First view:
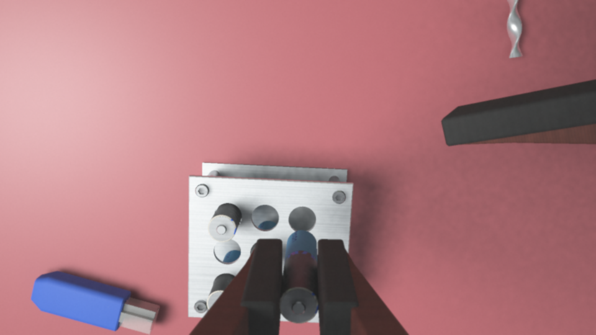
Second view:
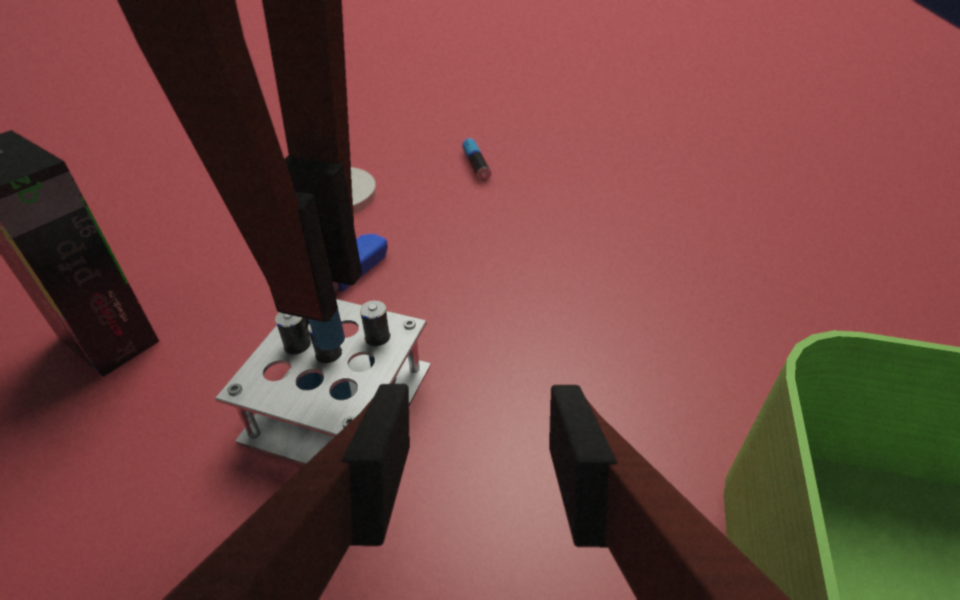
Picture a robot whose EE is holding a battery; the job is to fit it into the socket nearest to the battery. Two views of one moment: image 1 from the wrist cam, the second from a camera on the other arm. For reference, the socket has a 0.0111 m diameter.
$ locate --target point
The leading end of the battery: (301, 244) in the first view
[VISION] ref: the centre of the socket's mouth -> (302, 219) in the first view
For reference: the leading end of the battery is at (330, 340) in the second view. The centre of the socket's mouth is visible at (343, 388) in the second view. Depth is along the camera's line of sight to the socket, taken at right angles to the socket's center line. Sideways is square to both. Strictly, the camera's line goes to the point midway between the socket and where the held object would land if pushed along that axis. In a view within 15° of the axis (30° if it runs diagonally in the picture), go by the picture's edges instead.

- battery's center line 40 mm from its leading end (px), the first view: (299, 299)
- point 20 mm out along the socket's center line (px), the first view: (302, 236)
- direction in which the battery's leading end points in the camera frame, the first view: [0.02, -0.22, 0.98]
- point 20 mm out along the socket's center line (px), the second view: (334, 353)
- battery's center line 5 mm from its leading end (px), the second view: (327, 330)
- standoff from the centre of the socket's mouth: 26.4 mm
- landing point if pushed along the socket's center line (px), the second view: (342, 388)
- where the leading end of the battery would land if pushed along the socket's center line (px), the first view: (301, 221)
